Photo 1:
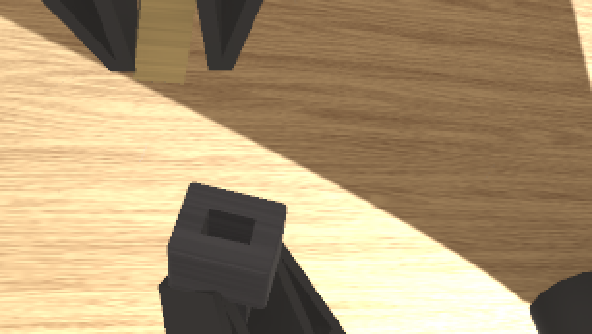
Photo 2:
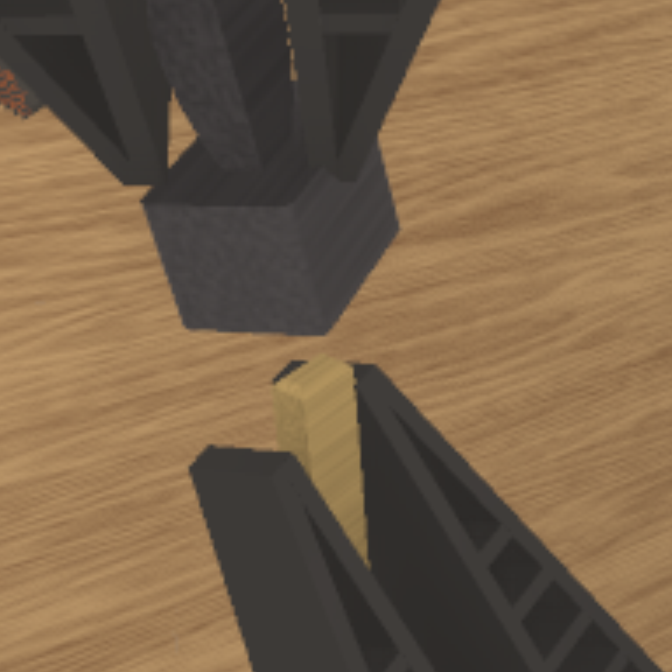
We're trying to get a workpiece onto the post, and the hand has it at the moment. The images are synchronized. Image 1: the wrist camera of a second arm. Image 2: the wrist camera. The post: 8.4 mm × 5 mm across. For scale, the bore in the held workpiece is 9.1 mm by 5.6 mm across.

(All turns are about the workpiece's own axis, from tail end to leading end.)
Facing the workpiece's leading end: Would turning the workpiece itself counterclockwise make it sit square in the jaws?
no
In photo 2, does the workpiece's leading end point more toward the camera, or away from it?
away
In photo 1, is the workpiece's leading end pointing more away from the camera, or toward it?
toward
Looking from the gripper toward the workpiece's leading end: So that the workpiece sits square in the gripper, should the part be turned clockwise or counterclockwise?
counterclockwise
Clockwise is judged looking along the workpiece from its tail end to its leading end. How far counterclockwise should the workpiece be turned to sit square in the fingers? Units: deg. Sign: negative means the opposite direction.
22
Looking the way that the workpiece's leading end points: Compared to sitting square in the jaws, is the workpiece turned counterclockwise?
no
